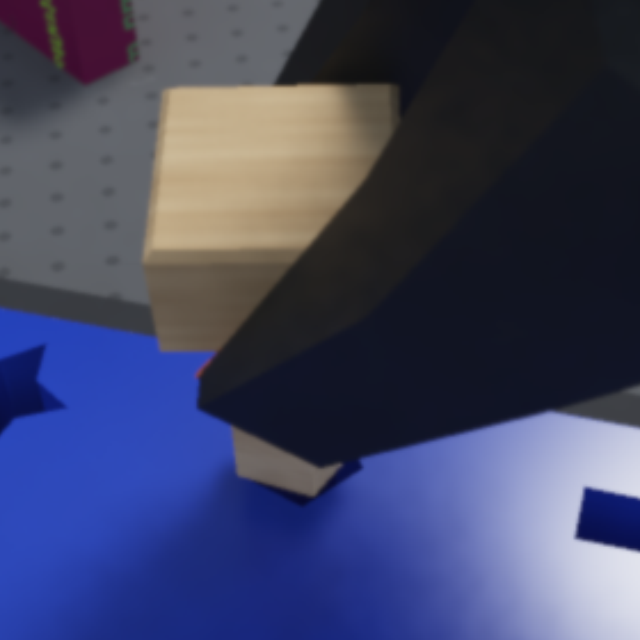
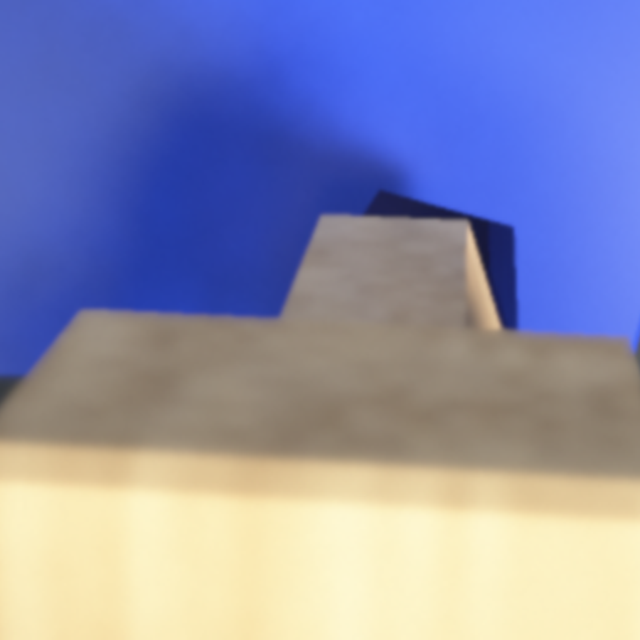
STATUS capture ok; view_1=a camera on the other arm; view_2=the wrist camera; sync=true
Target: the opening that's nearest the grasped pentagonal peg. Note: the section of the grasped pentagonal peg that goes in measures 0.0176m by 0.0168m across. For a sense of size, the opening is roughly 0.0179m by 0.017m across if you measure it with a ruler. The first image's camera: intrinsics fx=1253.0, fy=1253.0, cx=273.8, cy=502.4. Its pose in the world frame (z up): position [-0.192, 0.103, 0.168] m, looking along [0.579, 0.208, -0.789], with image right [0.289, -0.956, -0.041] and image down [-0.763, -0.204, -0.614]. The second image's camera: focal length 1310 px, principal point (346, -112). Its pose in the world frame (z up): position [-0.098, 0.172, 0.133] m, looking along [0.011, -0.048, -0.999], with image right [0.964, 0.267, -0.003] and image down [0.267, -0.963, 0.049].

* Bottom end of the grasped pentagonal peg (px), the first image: (293, 442)
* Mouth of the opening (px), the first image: (300, 455)
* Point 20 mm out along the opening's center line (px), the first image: (296, 356)
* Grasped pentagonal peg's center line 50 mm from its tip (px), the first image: (276, 165)
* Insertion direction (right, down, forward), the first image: [0.04, 0.61, 0.79]
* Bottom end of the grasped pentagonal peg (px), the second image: (392, 316)
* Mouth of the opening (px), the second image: (421, 299)
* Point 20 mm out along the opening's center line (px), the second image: (438, 412)
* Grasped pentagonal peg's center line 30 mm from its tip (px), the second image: (356, 529)
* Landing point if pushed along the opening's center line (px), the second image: (390, 290)
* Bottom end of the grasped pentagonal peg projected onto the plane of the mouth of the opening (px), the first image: (294, 468)
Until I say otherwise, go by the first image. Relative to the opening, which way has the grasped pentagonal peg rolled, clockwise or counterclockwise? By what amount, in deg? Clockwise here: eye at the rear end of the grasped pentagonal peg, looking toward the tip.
Counterclockwise, 15 deg
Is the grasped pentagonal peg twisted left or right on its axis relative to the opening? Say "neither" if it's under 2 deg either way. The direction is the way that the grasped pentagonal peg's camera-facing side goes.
Right
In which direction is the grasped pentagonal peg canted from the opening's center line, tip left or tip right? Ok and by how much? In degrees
Right, 1 deg
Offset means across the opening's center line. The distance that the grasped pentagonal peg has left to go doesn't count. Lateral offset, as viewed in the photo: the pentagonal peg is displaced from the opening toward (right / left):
Left
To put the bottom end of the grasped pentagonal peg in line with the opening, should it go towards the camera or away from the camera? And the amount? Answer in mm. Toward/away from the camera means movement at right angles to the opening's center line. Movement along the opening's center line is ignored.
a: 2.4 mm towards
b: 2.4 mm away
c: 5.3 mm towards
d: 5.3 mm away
b
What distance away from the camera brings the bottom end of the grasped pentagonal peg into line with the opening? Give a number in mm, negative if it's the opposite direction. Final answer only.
2.4
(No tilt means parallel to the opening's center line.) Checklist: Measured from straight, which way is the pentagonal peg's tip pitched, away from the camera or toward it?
The tip is pitched 5° away from the camera.
